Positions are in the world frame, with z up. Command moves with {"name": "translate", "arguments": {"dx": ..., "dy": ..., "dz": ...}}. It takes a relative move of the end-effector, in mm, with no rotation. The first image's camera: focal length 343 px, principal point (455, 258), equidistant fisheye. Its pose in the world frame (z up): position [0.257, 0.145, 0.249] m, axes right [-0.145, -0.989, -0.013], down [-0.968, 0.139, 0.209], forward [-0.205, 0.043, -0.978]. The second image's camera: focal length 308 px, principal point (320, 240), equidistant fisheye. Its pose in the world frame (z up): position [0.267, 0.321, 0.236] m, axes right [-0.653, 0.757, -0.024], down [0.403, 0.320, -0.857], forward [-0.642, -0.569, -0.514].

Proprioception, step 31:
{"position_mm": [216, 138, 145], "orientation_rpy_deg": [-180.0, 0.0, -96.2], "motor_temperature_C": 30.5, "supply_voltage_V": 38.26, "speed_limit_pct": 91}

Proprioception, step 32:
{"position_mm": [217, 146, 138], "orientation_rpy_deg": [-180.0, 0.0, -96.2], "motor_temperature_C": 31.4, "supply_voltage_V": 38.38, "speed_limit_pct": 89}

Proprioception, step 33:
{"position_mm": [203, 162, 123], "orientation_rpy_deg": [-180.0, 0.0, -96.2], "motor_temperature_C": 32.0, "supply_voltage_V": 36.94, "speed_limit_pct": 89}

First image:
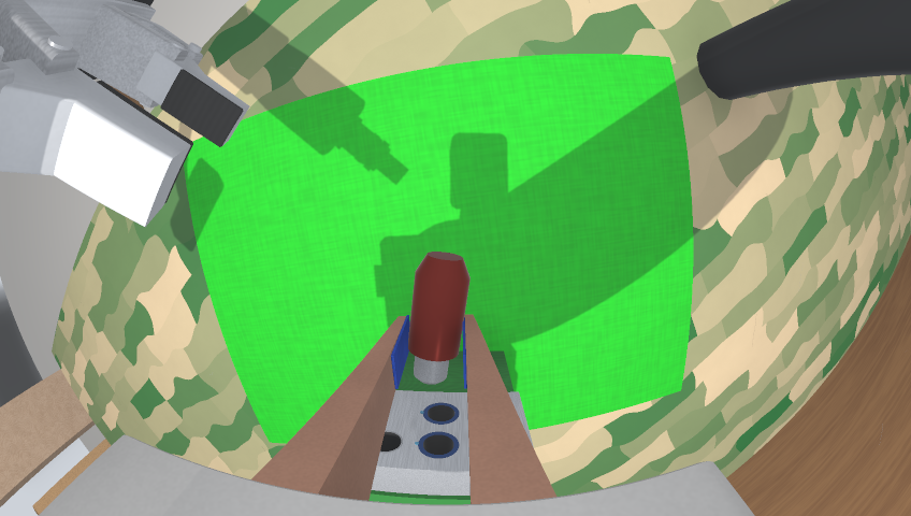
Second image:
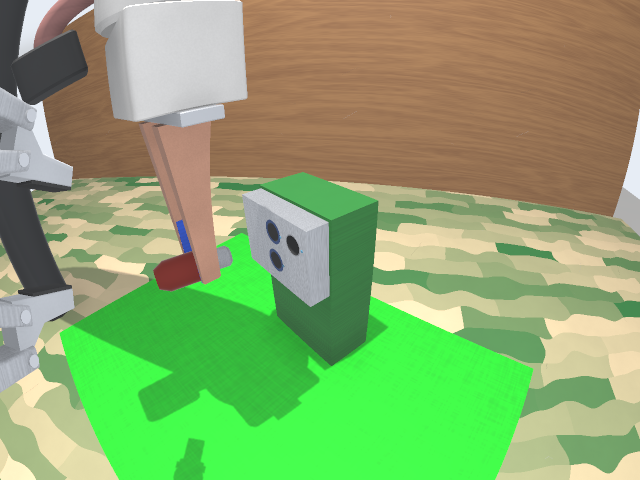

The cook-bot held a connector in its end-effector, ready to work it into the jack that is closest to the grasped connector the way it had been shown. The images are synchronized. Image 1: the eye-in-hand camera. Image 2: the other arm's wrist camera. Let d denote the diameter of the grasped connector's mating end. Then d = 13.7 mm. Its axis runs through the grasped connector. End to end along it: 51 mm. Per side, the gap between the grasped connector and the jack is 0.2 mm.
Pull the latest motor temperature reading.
32.0 C
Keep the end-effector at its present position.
{"name": "translate", "arguments": {"dx": 0, "dy": 0, "dz": 0}}
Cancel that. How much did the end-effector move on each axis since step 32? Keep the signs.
[-14, 16, -15]
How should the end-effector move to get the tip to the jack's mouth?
{"name": "translate", "arguments": {"dx": -36, "dy": 2, "dz": 2}}
